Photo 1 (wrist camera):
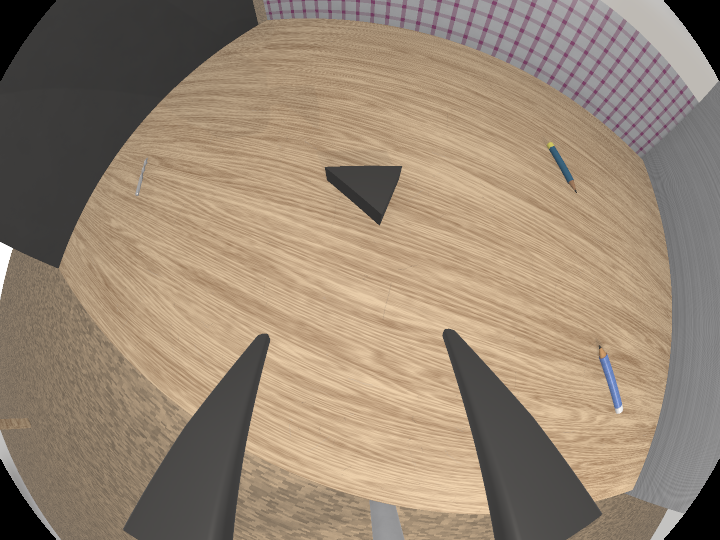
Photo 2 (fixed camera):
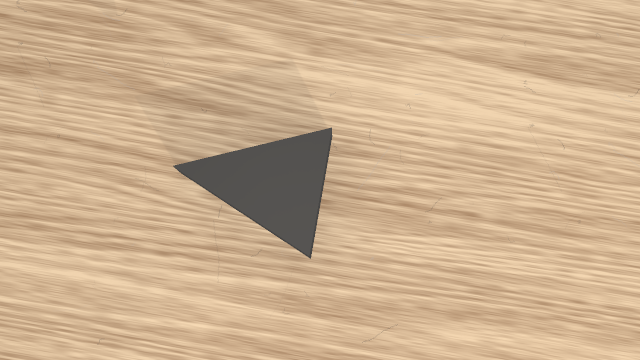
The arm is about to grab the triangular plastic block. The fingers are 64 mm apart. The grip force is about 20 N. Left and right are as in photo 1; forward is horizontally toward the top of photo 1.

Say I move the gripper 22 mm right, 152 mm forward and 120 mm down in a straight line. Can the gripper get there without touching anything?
No
